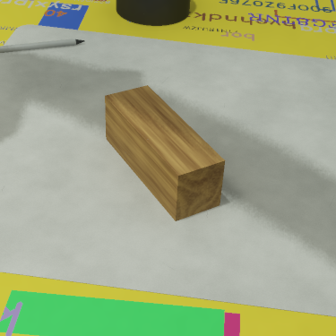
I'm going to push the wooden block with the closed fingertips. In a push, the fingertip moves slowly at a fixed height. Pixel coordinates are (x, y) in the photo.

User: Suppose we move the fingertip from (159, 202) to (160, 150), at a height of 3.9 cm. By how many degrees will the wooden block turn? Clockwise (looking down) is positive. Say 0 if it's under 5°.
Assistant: -11
